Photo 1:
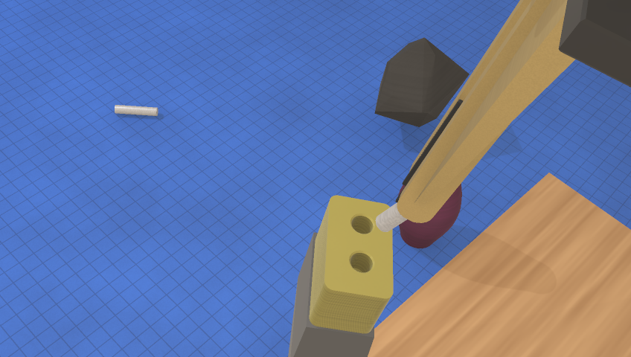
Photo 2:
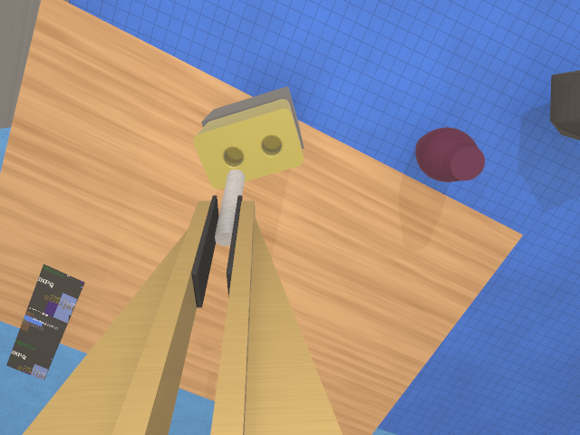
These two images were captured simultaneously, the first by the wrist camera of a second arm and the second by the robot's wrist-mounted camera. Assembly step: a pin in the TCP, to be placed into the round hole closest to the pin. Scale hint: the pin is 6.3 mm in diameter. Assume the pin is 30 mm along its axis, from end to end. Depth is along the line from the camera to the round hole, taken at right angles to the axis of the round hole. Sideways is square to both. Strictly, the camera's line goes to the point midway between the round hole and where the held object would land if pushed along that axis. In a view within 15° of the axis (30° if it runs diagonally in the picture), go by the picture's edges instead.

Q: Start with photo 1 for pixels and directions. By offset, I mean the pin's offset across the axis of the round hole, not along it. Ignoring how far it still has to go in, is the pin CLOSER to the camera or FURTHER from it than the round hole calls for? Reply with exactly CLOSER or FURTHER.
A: FURTHER
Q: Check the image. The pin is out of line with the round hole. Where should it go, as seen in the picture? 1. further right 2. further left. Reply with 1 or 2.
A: 2
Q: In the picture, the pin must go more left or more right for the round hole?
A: More left
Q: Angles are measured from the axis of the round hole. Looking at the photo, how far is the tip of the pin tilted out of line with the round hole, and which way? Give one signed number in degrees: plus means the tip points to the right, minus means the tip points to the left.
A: -20°
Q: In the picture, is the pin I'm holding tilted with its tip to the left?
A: Yes
